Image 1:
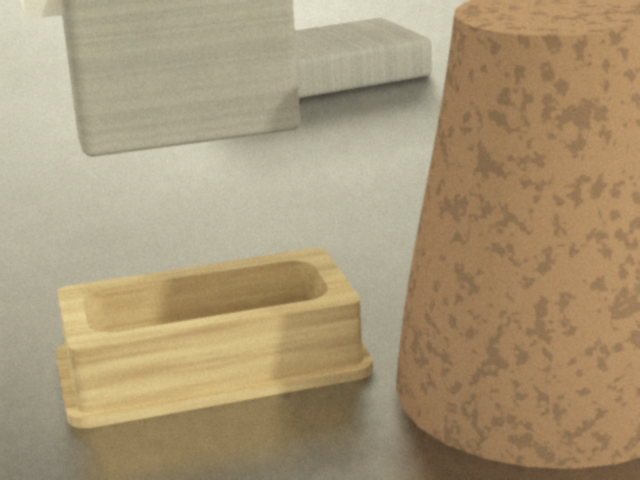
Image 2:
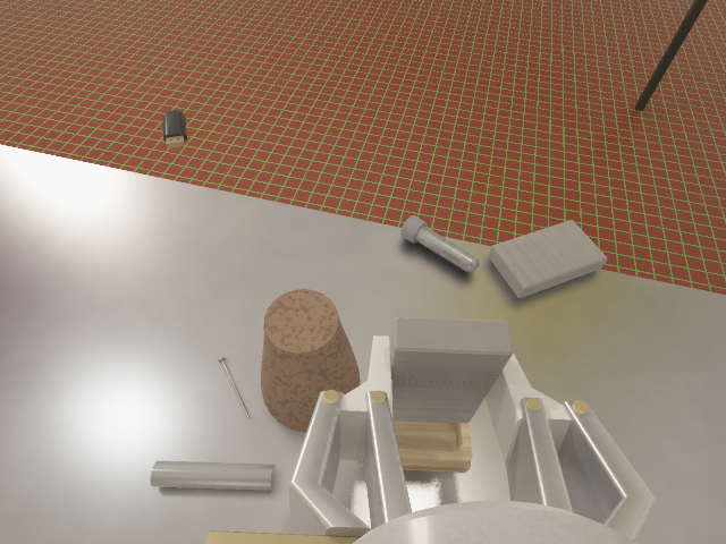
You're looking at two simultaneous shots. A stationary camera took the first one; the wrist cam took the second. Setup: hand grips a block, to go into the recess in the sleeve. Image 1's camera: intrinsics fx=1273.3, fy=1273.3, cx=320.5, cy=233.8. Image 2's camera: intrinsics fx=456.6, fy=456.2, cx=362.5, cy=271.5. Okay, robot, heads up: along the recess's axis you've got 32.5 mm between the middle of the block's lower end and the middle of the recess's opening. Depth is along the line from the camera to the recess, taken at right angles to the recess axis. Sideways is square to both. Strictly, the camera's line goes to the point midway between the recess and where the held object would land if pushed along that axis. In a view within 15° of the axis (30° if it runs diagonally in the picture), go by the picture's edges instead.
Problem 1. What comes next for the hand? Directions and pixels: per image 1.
It's lined up and straight, so guide it straight in.
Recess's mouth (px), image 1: x=205, y=294
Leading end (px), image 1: x=189, y=134
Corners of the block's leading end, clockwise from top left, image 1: x=81, y=138, x=282, y=112, x=298, y=129, x=88, y=157
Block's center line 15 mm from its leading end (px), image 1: x=181, y=54
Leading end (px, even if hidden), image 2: x=425, y=407
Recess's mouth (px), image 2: x=416, y=429
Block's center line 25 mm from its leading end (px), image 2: x=433, y=386
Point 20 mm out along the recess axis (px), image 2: x=421, y=416
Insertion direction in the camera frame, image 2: [-0.03, 0.60, 0.80]
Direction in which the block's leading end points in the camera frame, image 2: [-0.03, 0.60, 0.80]
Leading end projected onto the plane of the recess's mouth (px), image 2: x=417, y=430
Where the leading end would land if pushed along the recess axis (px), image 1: x=204, y=293

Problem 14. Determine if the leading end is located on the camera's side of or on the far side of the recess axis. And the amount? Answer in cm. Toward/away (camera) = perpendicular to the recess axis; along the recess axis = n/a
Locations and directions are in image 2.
0.03 cm to the camera's side
